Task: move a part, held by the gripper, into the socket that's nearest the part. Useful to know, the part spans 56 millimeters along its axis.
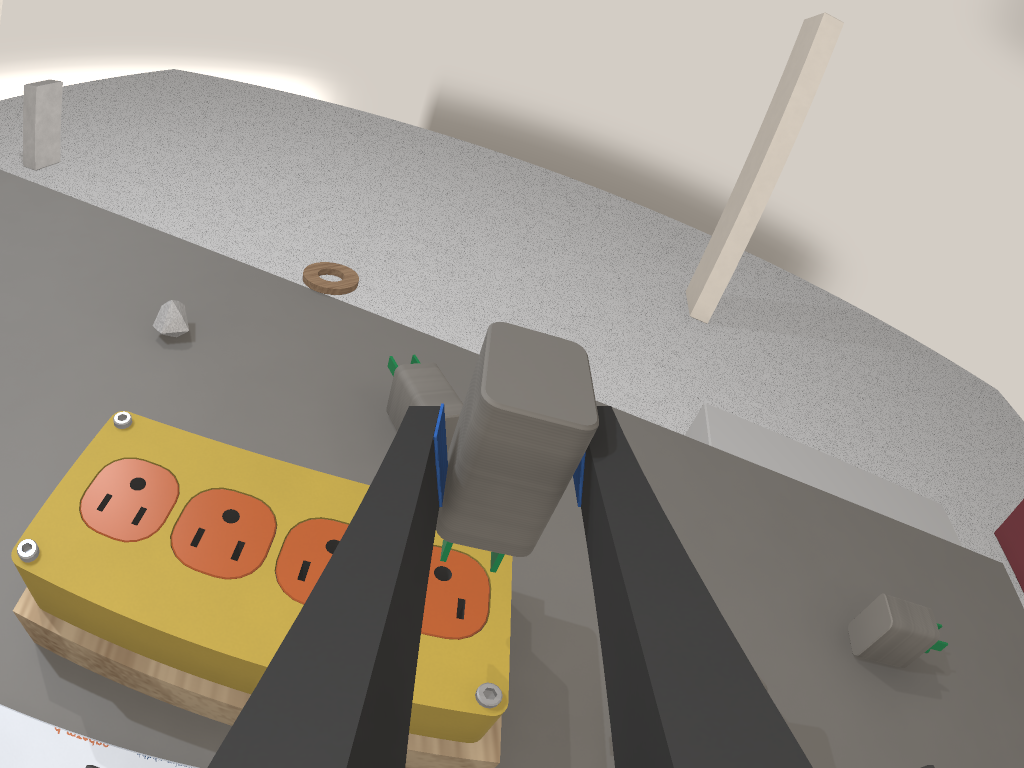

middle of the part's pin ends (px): (470, 542)
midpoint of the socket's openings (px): (440, 589)
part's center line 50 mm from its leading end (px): (532, 390)
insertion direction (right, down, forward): [-0.29, 0.79, 0.53]
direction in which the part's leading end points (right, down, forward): [-0.29, 0.79, 0.54]
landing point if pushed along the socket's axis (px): (449, 592)
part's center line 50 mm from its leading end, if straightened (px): (532, 390)
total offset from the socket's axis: 3 mm
